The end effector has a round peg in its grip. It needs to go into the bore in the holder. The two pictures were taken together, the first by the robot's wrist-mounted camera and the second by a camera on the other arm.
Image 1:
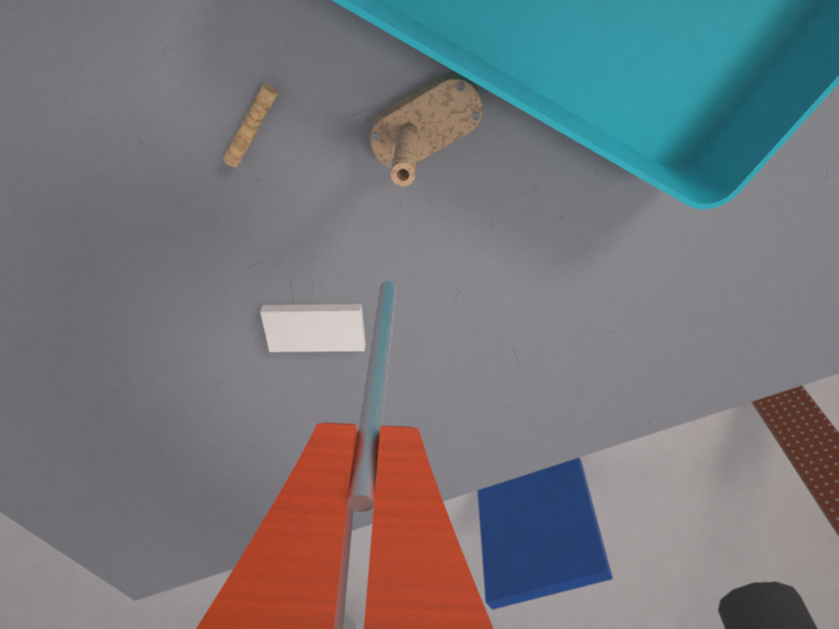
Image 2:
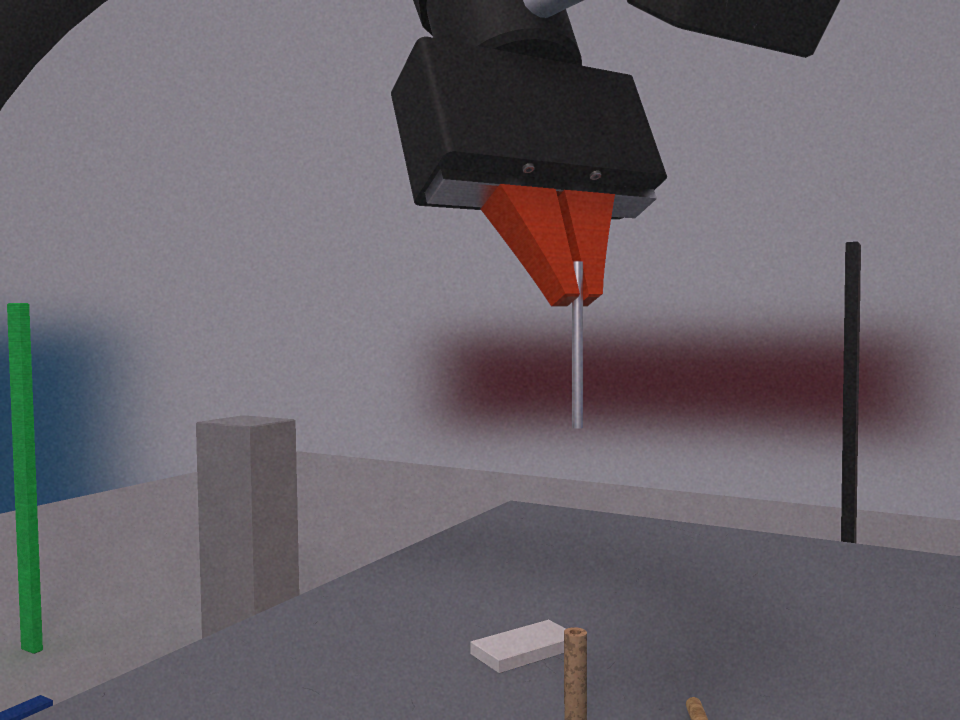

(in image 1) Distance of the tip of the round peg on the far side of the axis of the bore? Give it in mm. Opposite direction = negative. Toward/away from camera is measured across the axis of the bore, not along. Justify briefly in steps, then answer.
Image 1: leading end at (388, 288), bore at (403, 174)
Image 2: leading end at (577, 427), bore at (575, 632)
Let g be the gap along the axis, d the offset away from image 1's camera, and s the offset to the right in image 1
s ≈ -0.1 mm
In image 1 it looks 29.7 mm out along the axis: 0.36 g + 0.93 d = 29.7
In image 2 it looks 79.7 mm out along the axis: 0.92 g + 0.33 d - 0.19 s = 79.7
Solving: g = 87.3 mm, d = -1.8 mm
Answer: -1.8
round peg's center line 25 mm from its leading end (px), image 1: (380, 345)
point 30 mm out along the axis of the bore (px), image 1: (399, 206)
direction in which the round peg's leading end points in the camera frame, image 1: [0.02, -0.57, 0.82]
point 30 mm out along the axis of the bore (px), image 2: (575, 562)
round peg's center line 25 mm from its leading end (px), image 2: (577, 367)
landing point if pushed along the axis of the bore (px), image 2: (578, 633)
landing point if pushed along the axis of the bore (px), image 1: (403, 169)
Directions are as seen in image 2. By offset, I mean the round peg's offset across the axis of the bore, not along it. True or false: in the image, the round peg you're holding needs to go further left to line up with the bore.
True
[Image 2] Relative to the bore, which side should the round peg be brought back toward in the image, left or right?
Left
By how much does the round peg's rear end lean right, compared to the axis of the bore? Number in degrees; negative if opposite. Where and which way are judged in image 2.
0
